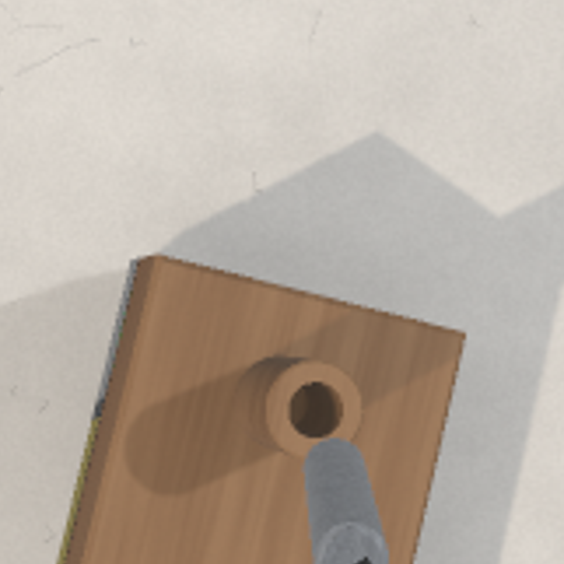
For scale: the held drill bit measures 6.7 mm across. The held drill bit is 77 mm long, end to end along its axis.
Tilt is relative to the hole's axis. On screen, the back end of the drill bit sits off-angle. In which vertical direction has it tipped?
Down
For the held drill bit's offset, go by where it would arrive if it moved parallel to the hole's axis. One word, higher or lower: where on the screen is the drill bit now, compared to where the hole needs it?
lower
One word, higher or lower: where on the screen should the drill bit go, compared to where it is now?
higher
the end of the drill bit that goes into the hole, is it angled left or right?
right
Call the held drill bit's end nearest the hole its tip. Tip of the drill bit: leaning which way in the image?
Right
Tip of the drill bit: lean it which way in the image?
Left
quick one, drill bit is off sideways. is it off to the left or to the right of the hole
to the left
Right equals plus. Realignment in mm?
5 mm
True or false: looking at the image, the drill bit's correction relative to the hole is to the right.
True
